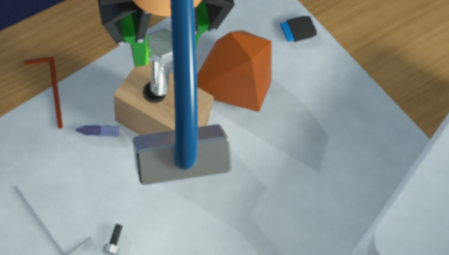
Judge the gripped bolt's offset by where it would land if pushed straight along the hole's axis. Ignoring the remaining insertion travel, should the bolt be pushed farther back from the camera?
No.
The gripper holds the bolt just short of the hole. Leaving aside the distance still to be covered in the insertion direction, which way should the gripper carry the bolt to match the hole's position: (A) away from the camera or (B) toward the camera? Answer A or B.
B
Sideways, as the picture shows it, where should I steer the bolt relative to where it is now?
Further left
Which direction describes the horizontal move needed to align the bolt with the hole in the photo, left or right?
Left
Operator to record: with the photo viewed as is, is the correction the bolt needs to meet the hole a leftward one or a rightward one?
Leftward
